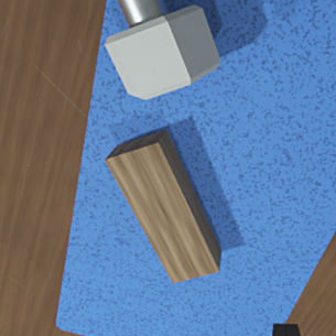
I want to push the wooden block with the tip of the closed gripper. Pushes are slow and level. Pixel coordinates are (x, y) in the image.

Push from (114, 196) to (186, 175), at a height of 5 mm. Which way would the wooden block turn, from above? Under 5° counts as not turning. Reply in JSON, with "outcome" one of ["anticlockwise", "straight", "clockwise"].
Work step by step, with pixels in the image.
In the image, it goes mostly right.
The center of mass is at (169, 210). Projected to the push's height, it's at (171, 205).
The push's line passes above the center of mass.
Pushing right, above the center of mass, turns it clockwise.
Answer: {"outcome": "clockwise"}
